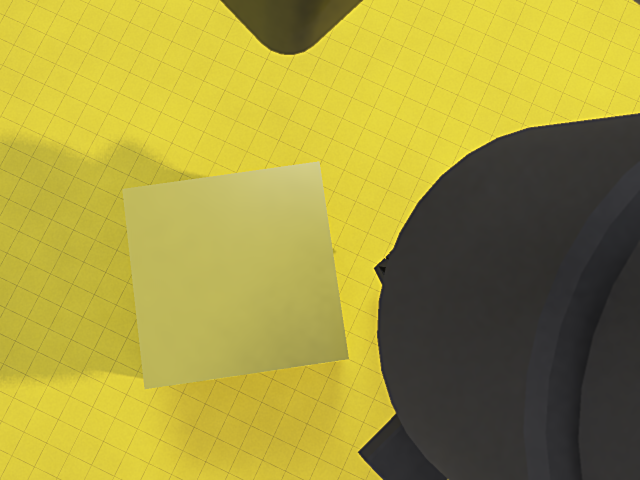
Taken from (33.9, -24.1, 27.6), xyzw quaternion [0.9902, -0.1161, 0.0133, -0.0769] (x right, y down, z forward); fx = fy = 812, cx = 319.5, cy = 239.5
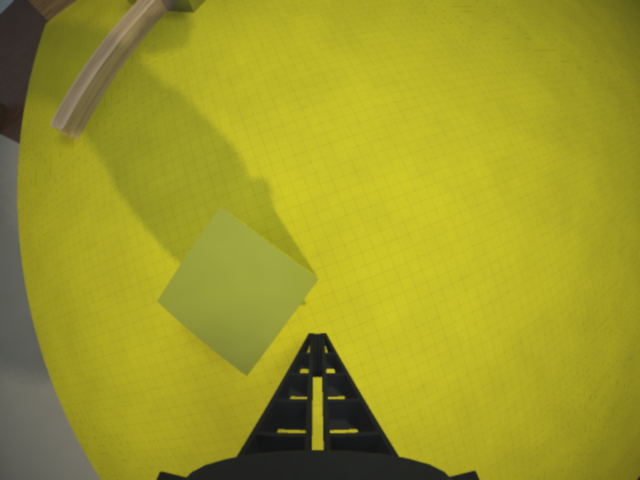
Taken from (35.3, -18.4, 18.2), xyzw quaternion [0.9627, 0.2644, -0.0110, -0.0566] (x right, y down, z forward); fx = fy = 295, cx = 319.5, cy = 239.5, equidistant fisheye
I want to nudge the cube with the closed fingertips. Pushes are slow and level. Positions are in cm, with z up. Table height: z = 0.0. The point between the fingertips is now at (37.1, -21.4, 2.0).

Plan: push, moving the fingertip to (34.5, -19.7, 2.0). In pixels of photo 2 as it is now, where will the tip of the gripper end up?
(293, 287)

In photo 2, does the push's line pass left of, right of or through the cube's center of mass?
Right of it

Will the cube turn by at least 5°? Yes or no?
Yes
